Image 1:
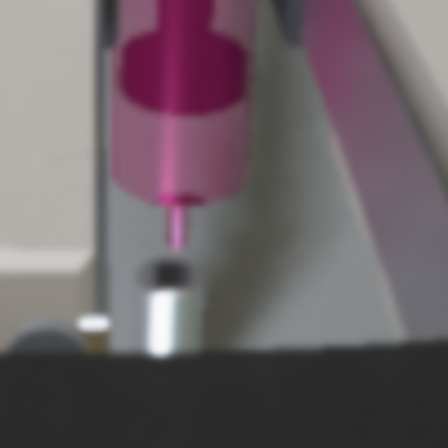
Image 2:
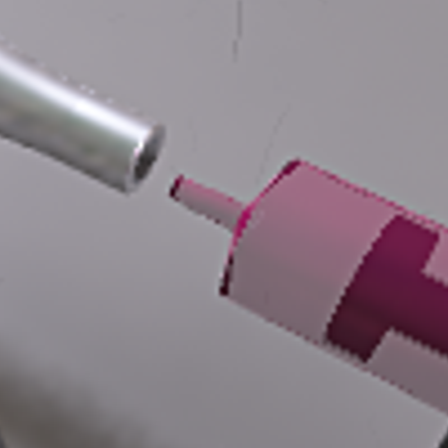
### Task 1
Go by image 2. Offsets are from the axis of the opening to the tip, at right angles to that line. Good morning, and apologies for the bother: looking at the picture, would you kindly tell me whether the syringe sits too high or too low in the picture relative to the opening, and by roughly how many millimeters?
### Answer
Too low, by 1.6 mm
